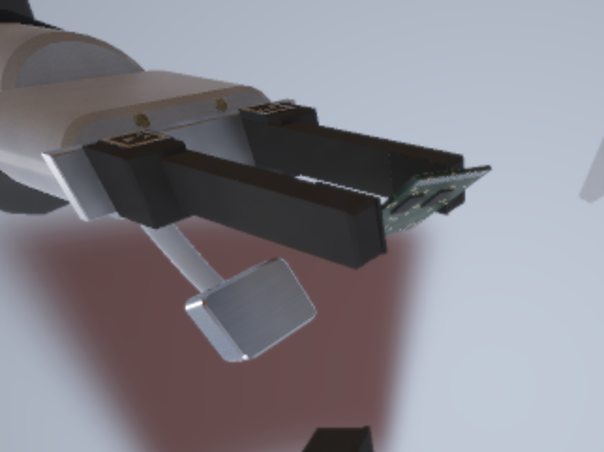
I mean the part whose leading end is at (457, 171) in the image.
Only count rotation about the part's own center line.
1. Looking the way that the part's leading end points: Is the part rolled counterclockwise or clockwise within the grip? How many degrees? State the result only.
Counterclockwise, 11°
